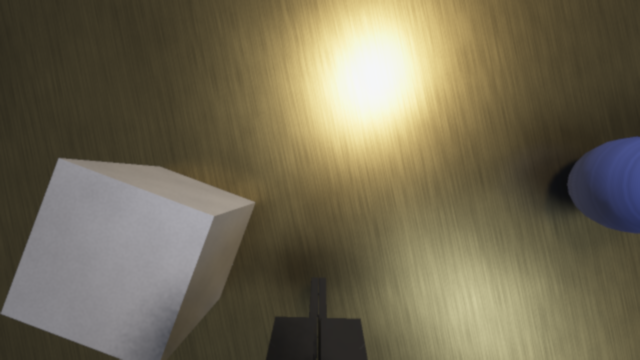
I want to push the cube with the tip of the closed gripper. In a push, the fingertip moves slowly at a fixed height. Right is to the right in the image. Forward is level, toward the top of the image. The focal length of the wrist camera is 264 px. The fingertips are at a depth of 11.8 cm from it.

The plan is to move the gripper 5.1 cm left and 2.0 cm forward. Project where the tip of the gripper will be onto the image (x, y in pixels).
(203, 252)

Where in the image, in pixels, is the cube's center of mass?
(158, 244)

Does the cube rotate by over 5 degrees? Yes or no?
No

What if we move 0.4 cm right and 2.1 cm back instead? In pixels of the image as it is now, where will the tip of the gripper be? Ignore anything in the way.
(326, 343)

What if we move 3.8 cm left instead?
(233, 296)

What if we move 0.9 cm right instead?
(338, 297)

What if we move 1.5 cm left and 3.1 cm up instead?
(272, 338)

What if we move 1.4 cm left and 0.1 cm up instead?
(287, 297)
